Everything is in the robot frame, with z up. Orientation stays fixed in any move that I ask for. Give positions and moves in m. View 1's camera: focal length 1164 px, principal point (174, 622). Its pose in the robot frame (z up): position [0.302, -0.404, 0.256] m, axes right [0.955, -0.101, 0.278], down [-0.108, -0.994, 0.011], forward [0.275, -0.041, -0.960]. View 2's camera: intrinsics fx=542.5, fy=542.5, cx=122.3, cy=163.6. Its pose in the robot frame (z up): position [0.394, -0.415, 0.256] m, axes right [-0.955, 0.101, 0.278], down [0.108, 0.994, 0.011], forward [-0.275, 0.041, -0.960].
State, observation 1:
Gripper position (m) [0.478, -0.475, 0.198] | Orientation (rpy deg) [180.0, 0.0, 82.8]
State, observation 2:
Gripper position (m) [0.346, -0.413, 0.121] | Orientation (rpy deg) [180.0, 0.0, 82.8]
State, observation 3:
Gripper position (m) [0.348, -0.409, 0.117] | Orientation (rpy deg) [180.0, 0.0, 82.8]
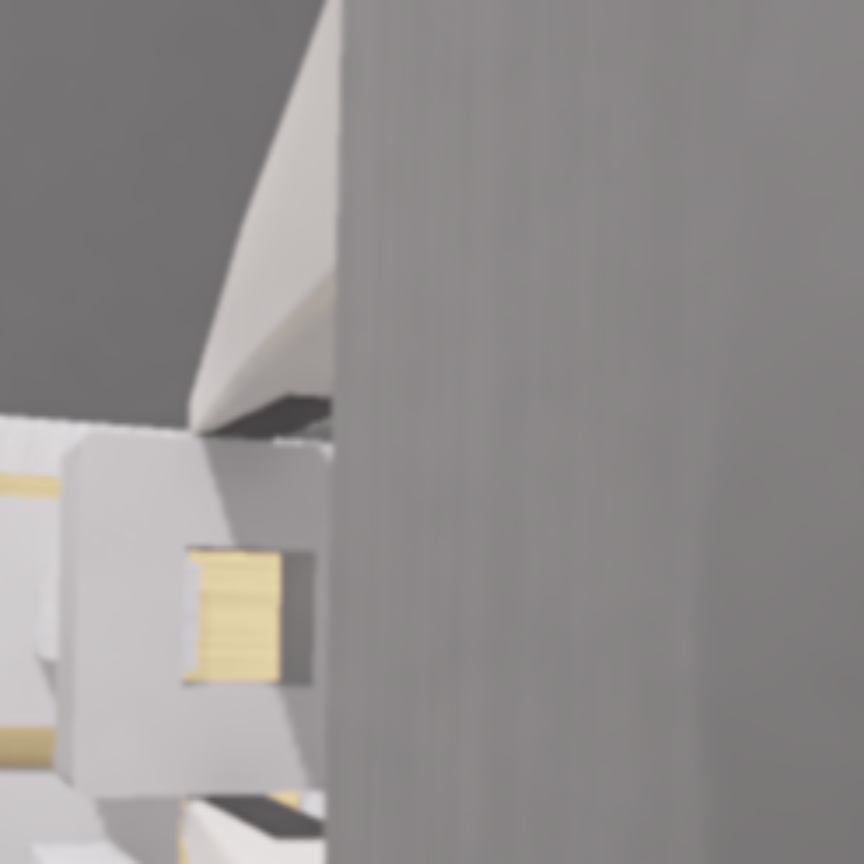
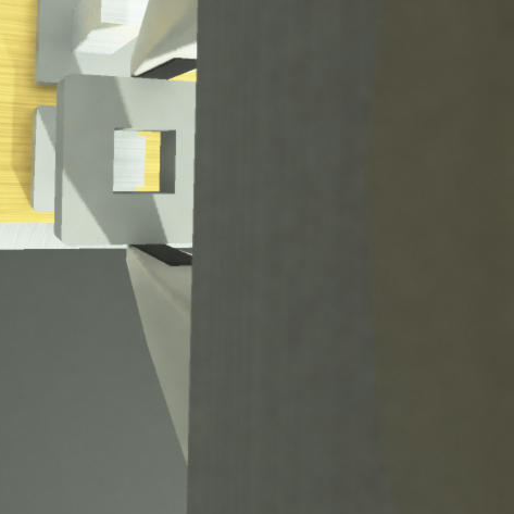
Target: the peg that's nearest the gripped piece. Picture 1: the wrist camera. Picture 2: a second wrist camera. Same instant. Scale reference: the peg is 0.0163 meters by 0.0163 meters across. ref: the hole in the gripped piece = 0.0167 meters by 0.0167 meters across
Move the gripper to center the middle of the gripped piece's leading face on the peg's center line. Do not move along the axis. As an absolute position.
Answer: [0.344, -0.409, 0.117]
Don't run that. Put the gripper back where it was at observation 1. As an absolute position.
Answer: [0.478, -0.475, 0.198]
